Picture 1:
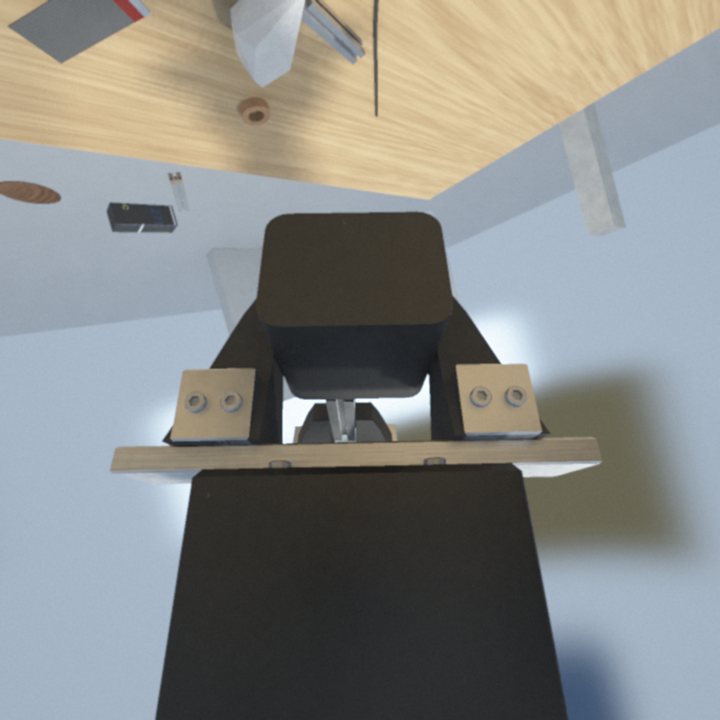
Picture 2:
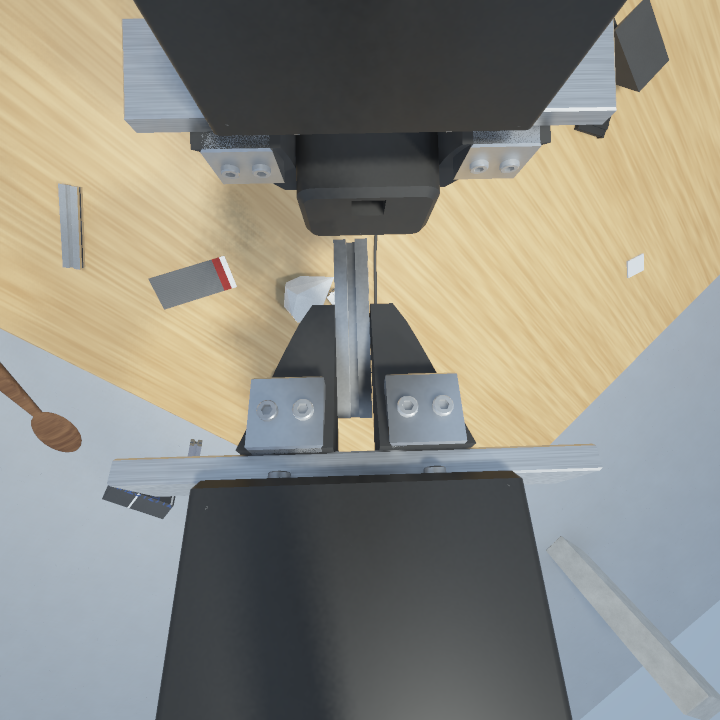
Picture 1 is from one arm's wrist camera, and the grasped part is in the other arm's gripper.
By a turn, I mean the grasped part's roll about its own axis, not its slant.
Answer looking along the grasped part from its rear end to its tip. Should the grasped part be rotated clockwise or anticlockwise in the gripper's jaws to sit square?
clockwise
